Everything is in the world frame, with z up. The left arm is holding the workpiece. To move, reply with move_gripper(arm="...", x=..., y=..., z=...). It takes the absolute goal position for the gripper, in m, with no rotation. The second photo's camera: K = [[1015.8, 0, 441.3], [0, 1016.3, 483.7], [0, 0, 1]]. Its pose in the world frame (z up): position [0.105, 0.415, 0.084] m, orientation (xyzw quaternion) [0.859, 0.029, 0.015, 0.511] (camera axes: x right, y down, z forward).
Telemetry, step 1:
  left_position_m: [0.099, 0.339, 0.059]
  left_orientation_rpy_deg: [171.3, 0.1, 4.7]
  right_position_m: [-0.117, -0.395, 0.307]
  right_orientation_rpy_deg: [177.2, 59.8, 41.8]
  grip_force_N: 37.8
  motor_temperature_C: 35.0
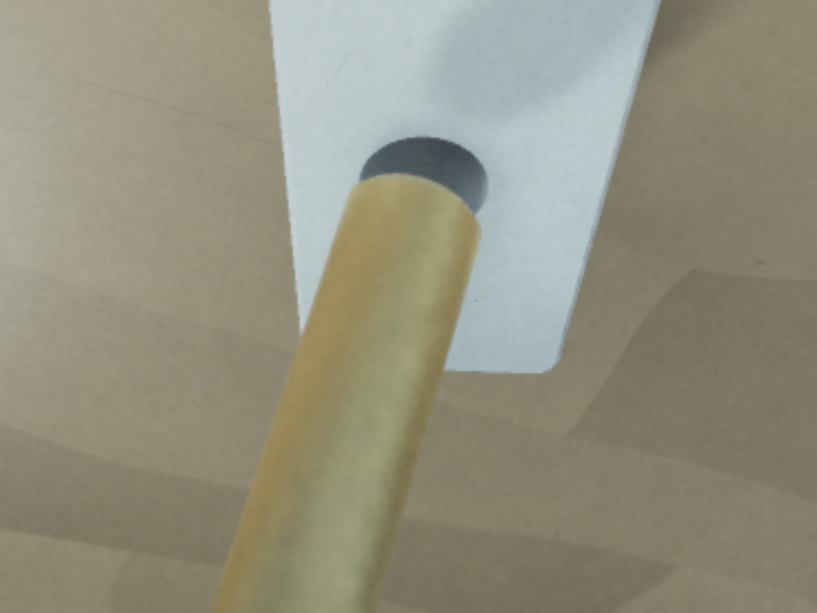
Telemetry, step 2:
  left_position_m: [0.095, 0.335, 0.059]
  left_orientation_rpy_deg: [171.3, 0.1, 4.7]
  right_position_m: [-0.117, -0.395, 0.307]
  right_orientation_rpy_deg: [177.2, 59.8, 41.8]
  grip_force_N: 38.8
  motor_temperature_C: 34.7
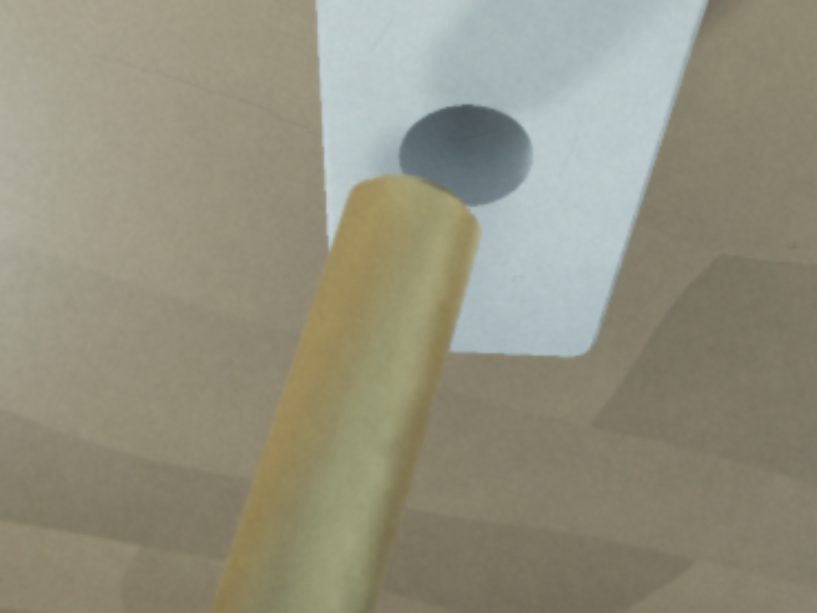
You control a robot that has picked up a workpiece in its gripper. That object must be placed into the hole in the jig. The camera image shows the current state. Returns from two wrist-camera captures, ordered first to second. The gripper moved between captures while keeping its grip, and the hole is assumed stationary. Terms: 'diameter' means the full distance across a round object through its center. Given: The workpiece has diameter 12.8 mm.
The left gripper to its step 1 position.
move_gripper(arm="left", x=0.099, y=0.339, z=0.059)
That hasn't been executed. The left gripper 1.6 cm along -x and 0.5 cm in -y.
move_gripper(arm="left", x=0.079, y=0.330, z=0.059)
